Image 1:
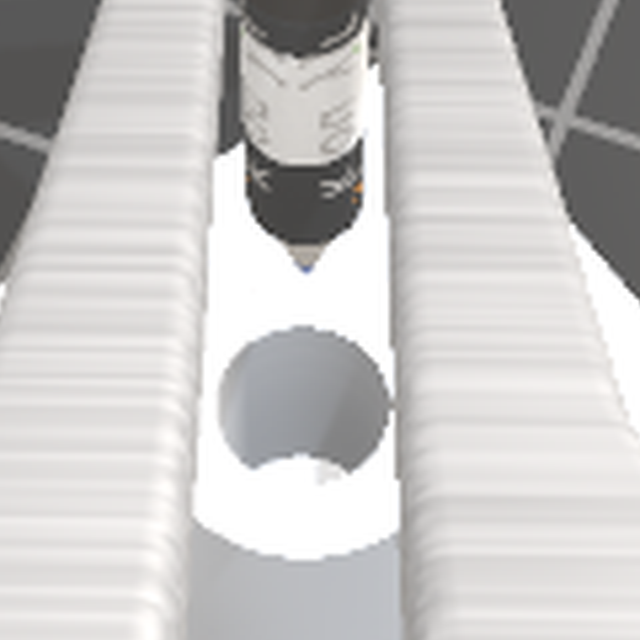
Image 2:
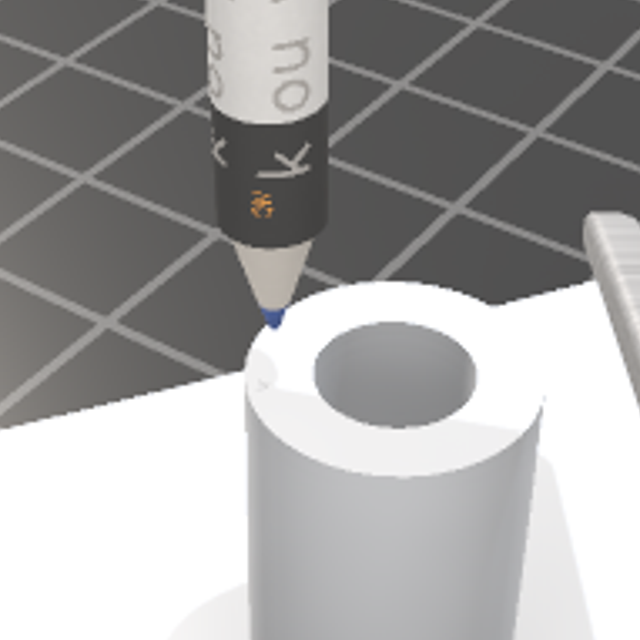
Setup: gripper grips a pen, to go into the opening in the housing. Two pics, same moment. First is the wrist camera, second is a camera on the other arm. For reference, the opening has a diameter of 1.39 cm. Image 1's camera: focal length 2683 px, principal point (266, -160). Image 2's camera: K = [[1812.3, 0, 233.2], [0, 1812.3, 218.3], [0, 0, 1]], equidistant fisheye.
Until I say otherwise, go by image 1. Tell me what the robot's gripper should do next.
Move the pen 10.5 mm closer to the camera. Then guide it straight in.

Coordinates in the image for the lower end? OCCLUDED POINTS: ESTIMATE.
(306, 269)

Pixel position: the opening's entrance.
(303, 404)

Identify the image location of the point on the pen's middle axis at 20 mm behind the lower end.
(304, 136)

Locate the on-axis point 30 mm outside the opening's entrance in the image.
(306, 213)

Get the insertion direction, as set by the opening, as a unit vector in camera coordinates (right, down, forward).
[0.00, 0.61, 0.79]

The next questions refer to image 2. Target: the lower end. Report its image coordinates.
(274, 326)

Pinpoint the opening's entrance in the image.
(395, 373)

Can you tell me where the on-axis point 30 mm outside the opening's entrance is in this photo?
(408, 64)

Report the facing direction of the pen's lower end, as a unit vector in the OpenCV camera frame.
[0.03, 0.81, 0.59]

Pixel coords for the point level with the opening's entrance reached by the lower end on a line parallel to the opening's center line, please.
(274, 353)

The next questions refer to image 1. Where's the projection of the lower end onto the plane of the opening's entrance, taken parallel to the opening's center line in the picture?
(305, 286)
